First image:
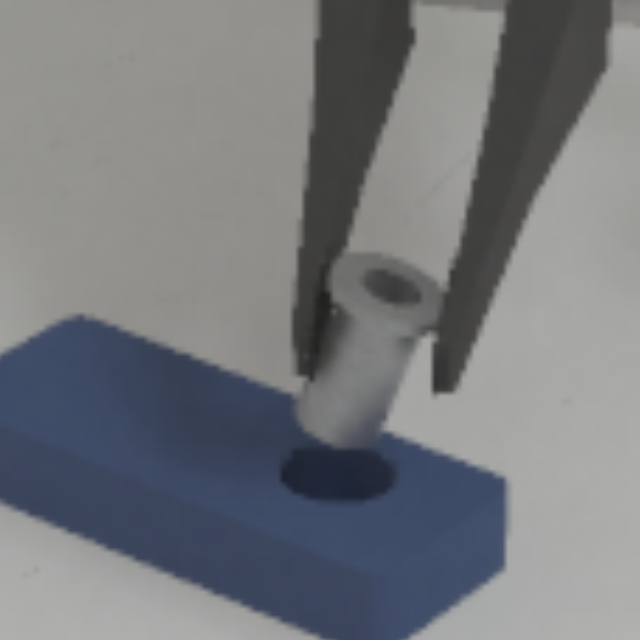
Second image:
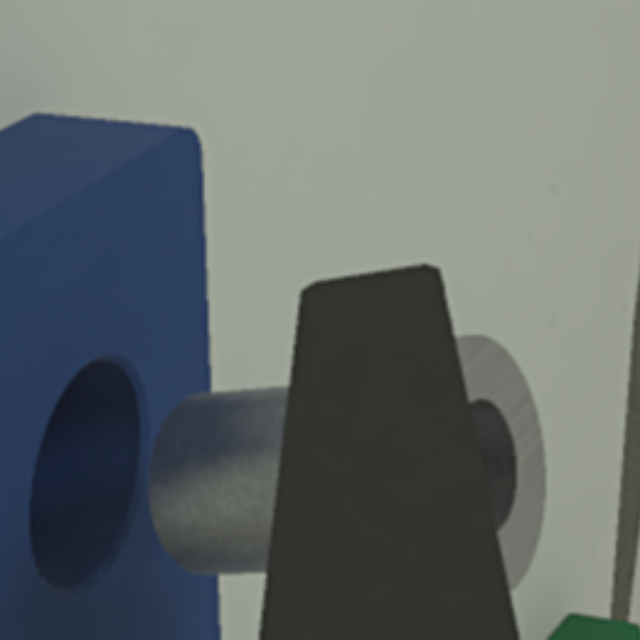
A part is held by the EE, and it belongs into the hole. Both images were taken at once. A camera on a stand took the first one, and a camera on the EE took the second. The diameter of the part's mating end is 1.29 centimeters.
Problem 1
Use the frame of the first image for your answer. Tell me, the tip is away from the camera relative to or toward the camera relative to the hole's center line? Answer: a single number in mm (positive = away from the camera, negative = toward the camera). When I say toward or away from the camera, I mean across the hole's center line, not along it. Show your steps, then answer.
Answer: The first image: tip at (337, 422), hole at (338, 471)
The second image: tip at (205, 483), hole at (93, 474)
Let g be the gap along the axis, d the offset away from the first image's camera, and s the offset to the right in the first image
s ≈ -0.4 mm
In the first image it looks 7.1 mm out along the axis: 0.86 g + 0.5 d = 7.1
In the second image it looks -0.6 mm across the axis (down is positive): 0.92 d - 0.4 s = -0.6
Solving: g = 8.7 mm, d = -0.8 mm
Final answer: -0.8
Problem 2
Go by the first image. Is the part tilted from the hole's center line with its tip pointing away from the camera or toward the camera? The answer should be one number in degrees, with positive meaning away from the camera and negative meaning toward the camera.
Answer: 3
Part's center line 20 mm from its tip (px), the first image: (383, 308)
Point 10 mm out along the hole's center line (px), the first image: (339, 411)
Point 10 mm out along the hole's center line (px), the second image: (216, 493)
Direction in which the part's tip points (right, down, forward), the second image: [-0.87, 0.16, 0.47]
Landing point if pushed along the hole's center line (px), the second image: (99, 466)
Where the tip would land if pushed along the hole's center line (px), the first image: (335, 474)
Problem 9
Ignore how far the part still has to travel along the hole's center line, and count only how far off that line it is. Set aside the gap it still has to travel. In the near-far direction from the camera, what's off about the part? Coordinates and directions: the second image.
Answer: It's too far from the camera.
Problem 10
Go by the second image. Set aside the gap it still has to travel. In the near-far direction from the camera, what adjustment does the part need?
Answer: Move it nearer the camera.
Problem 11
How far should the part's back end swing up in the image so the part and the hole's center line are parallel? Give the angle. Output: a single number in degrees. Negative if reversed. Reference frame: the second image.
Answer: -10
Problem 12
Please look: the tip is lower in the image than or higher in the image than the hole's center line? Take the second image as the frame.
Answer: Higher
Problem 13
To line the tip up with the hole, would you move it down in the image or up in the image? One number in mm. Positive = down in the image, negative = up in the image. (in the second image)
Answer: 0.6
